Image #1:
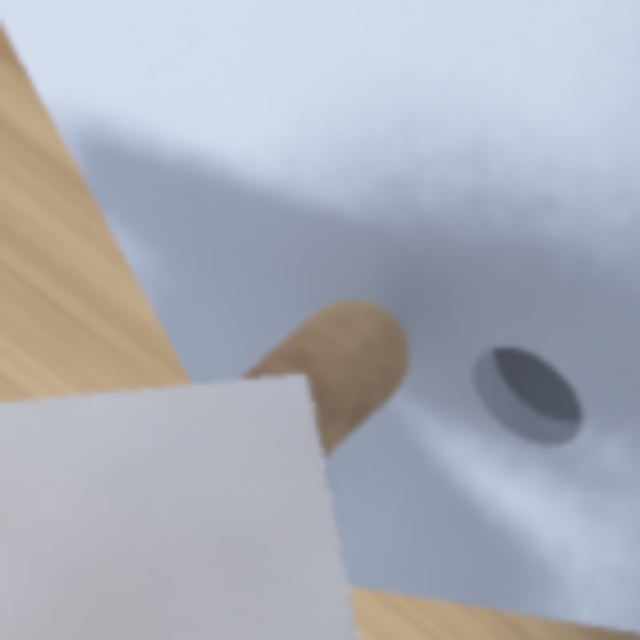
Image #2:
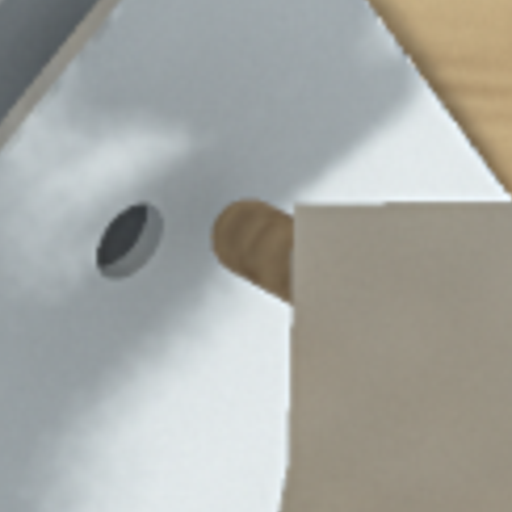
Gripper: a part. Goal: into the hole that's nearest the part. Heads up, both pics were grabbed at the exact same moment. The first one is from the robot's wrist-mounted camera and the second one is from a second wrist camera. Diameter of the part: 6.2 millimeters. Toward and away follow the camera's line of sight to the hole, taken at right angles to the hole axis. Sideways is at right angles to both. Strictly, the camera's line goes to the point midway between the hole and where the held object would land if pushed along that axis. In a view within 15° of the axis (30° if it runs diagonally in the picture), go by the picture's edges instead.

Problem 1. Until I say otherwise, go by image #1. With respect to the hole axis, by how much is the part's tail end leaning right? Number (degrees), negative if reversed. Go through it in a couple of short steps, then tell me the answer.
Tip at (387, 323)
10 mm back along its center line: (264, 434)
If it were straight, that would be at (277, 437)
The difference has a component of 12.5 px left
At about 19.12 px/mm, that's 12.5 / 19.12 = 0.7 mm
Its tail end leans asin(0.7 / 10) = 4° that way, so its tip points right
Answer: -4

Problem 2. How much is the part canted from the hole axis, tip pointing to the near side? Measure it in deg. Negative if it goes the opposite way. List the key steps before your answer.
Tip at (387, 323)
10 mm back along its center line: (264, 434)
If it were straight, that would be at (277, 437)
The difference has a component of 7.5 px to the far side
At about 10.2 px/mm, that's 7.5 / 10.2 = 0.7 mm
Its tail end leans asin(0.7 / 10) = 4° that way, so its tip points to the near side
Answer: 4

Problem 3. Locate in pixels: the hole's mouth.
(527, 396)

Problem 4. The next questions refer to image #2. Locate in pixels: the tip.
(222, 222)

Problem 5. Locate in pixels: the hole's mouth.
(130, 241)

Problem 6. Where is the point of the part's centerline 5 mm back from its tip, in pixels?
(268, 247)

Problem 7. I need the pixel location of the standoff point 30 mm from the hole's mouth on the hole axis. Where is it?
(408, 451)

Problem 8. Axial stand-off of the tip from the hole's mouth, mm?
1.5 mm

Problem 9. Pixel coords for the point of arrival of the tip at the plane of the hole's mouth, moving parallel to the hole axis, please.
(209, 213)

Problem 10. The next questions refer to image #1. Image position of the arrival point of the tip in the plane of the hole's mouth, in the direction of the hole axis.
(404, 306)
